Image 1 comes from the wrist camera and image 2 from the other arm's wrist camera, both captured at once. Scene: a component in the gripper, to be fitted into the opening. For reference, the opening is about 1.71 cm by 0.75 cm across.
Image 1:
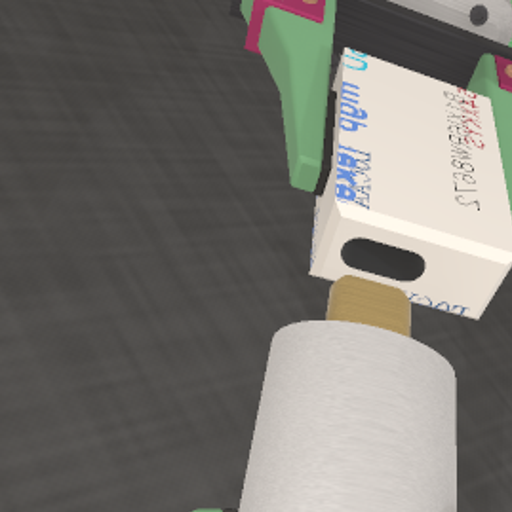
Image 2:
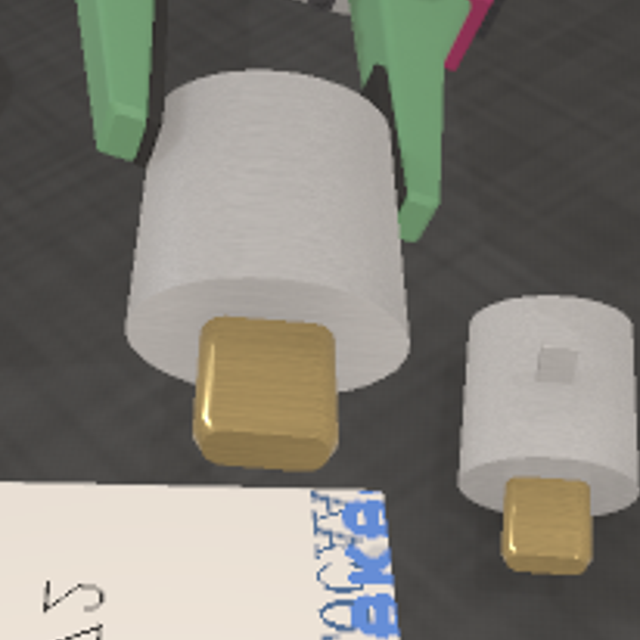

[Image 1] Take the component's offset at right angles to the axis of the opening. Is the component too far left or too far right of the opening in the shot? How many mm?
Left, 2.2 mm
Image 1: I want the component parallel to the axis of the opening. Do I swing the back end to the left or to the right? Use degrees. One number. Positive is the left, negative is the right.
-3
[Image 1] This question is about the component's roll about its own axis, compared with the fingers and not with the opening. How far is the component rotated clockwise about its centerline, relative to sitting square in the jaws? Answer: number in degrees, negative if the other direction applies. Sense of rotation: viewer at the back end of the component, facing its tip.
15
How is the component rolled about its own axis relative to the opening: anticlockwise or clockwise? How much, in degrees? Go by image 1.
Anticlockwise, 2 deg
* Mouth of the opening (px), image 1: (383,260)
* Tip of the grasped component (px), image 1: (371,291)
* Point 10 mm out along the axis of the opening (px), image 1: (383,294)
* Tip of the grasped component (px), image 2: (265,451)
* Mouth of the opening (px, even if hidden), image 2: (242,533)
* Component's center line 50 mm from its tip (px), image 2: (270,177)
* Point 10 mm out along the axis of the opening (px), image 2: (240,457)
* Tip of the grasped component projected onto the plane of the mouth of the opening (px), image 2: (268,530)
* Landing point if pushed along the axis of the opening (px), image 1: (371,255)
